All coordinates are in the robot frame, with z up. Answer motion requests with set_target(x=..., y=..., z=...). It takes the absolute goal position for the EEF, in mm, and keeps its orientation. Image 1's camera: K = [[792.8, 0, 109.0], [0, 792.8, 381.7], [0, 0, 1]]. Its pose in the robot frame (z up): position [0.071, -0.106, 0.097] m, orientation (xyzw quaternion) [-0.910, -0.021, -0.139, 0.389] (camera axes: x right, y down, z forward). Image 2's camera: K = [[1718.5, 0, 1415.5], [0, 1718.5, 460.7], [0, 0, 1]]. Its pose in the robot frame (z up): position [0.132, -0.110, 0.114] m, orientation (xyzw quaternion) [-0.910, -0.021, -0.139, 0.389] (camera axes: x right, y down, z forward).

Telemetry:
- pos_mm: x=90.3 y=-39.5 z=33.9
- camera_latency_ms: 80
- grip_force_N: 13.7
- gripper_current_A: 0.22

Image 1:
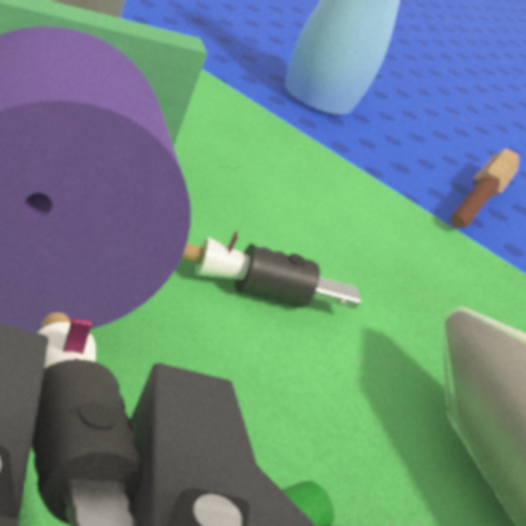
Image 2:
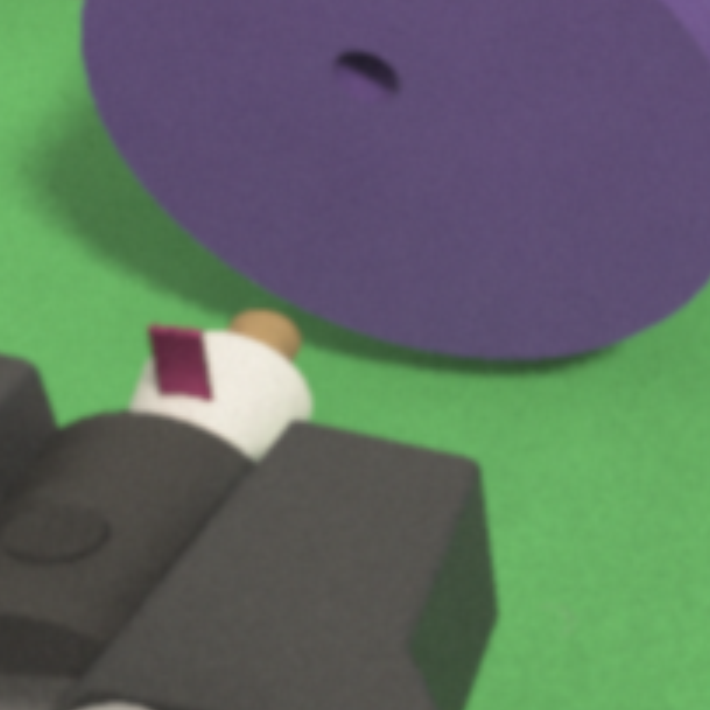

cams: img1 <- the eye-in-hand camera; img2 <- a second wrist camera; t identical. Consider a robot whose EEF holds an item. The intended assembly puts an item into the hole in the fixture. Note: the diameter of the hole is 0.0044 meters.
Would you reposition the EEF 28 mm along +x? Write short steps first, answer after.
Now at x=90.3 y=-39.5 z=33.9
Move by x=28.0 y=0.0 z=0.0
x: 90.3 + 28.0 = 118.3
y: -39.5 + 0.0 = -39.5
z: 33.9 + 0.0 = 33.9
=> set_target(x=118.3, y=-39.5, z=33.9)
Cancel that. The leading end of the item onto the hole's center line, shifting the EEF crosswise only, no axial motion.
set_target(x=88.7, y=-39.6, z=35.9)
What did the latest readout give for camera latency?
80 ms
